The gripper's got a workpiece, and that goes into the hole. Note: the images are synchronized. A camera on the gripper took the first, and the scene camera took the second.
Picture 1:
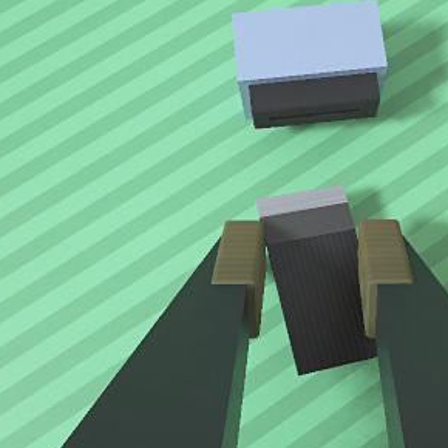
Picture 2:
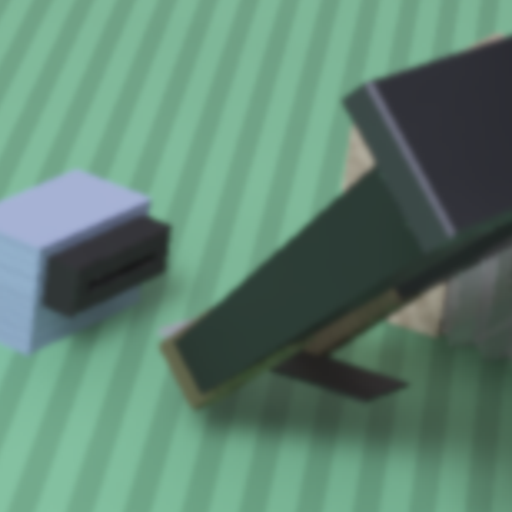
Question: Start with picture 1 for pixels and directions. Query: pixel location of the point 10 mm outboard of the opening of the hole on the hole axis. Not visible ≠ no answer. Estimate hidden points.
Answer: [321, 158]
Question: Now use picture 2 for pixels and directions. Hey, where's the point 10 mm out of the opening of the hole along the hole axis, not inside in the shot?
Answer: [172, 291]
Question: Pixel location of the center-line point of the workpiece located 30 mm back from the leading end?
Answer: [350, 380]
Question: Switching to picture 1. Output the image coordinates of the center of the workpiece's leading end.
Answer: [299, 192]
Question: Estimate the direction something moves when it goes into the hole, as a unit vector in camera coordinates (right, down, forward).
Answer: [-0.11, -0.95, 0.30]
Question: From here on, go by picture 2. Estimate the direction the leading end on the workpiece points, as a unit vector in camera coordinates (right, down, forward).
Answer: [-0.84, -0.29, 0.45]
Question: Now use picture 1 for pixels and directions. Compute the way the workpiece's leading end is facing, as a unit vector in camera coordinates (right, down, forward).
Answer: [-0.25, -0.93, 0.29]
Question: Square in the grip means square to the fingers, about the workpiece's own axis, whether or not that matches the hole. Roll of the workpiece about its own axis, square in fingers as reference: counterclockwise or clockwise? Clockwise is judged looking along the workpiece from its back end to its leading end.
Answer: Clockwise
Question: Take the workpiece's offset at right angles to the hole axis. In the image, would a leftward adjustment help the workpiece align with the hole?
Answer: No
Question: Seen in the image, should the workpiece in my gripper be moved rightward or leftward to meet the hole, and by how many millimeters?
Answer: Rightward, 5.4 mm
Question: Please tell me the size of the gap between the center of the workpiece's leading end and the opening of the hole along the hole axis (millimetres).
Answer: 16.3 mm
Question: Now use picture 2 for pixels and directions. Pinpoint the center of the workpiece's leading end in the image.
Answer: [183, 324]
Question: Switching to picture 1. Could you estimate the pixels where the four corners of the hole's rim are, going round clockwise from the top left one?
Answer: [270, 118], [361, 108], [361, 112], [270, 121]
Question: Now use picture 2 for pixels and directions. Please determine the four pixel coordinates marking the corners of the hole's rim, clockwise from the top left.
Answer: [89, 283], [158, 251], [157, 260], [88, 292]
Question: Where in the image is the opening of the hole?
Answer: [123, 271]
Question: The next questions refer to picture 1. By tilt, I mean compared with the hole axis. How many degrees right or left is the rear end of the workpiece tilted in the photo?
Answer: 8° right.
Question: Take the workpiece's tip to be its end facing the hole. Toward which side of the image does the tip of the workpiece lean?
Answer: Left
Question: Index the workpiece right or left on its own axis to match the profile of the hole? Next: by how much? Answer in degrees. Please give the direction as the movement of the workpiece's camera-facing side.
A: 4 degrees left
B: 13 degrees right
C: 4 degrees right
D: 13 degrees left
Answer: D
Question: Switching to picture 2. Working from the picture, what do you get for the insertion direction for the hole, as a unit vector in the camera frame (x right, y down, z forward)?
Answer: [-0.76, -0.33, 0.56]
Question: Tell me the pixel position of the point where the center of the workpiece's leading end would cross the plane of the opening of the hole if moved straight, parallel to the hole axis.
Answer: [103, 291]
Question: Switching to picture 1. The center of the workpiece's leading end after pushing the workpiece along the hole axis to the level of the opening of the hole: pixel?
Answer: [291, 121]
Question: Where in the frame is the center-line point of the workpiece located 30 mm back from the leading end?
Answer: [336, 332]
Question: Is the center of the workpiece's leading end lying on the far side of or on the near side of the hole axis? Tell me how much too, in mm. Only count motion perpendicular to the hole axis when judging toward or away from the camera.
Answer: Far side, 1.8 mm
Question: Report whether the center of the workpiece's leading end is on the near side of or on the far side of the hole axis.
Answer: Far side
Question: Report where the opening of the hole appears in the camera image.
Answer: [316, 115]
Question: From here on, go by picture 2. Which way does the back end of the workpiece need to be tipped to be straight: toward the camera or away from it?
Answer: The back end needs to be tipped toward the camera.
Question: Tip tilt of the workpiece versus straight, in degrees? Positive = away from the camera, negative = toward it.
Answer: -7°
